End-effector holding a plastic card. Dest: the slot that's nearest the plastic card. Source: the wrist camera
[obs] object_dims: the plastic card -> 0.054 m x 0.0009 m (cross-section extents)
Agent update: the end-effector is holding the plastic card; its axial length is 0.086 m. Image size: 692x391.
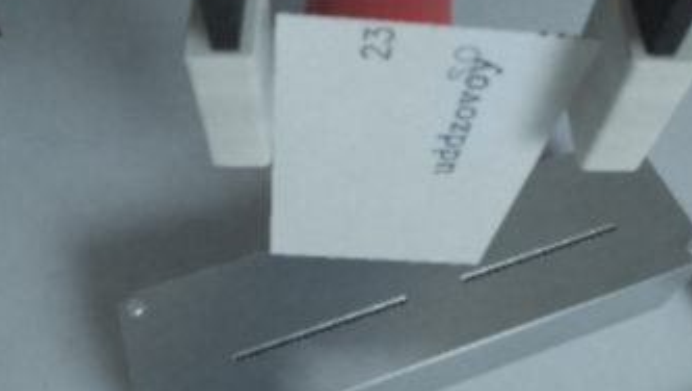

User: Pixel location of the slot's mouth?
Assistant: (322, 328)

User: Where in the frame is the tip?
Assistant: (374, 257)

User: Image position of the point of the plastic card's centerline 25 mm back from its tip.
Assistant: (388, 210)

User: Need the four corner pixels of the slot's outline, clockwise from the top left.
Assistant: (236, 355), (403, 298), (405, 303), (238, 361)

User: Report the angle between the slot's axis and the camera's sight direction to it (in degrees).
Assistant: 20

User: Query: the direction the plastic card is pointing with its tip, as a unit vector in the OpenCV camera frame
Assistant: [-0.09, 0.54, 0.84]

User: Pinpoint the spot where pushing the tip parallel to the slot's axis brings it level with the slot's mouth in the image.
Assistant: (369, 314)

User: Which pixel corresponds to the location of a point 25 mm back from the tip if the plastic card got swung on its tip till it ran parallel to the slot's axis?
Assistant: (379, 210)

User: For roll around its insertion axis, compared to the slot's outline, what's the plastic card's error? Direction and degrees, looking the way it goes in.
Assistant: Clockwise 21°

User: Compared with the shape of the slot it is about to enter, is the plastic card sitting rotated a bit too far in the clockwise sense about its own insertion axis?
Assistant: Yes

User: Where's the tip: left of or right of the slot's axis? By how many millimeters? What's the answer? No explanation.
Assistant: 14.2 mm right

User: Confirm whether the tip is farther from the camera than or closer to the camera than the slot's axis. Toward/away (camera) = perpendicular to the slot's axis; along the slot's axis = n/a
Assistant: farther

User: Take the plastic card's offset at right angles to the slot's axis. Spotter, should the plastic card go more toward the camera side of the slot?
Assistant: Yes

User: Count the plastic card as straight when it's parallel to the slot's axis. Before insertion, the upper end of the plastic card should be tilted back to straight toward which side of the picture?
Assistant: Left

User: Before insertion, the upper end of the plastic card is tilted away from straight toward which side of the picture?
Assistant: Right
